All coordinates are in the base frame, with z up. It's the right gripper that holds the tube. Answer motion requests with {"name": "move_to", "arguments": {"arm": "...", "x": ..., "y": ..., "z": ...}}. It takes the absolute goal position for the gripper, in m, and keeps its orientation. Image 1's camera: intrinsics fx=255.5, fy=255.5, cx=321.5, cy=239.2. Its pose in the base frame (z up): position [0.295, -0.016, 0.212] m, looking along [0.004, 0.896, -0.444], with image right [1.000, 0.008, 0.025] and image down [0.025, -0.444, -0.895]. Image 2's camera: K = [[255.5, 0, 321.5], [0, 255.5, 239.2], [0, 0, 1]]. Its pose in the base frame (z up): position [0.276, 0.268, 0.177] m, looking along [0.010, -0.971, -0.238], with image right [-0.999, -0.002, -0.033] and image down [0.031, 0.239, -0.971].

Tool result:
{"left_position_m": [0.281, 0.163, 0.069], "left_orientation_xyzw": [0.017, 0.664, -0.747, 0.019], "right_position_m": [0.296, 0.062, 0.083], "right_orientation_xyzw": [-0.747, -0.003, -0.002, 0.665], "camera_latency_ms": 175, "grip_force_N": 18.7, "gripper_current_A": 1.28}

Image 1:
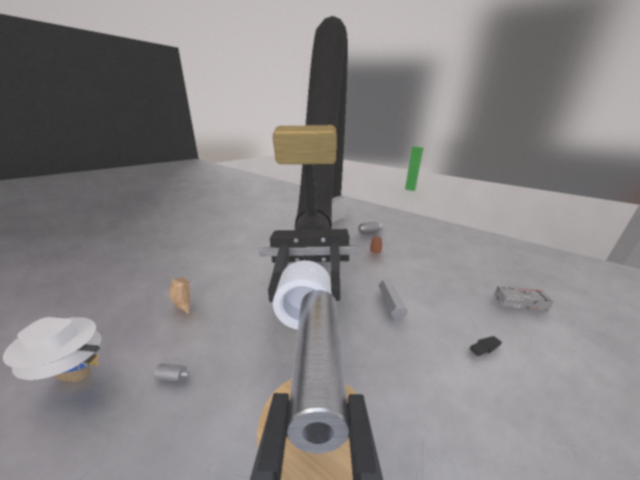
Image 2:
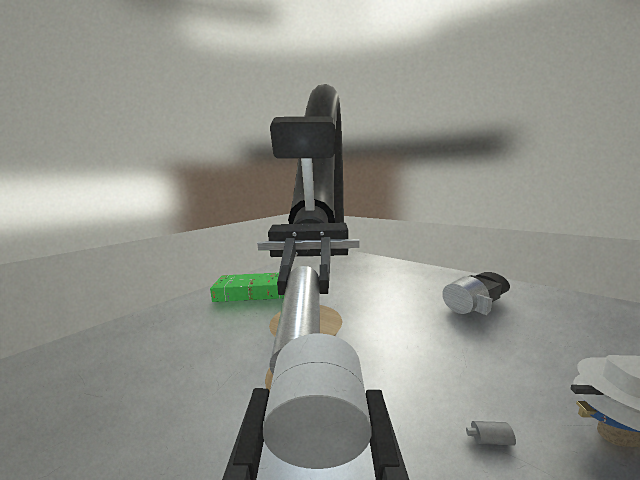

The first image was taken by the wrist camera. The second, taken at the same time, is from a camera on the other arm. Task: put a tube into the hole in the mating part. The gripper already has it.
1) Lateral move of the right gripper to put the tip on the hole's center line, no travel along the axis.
{"name": "move_to", "arguments": {"arm": "right", "x": 0.283, "y": 0.062, "z": 0.082}}

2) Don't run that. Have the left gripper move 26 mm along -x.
{"name": "move_to", "arguments": {"arm": "left", "x": 0.255, "y": 0.163, "z": 0.069}}
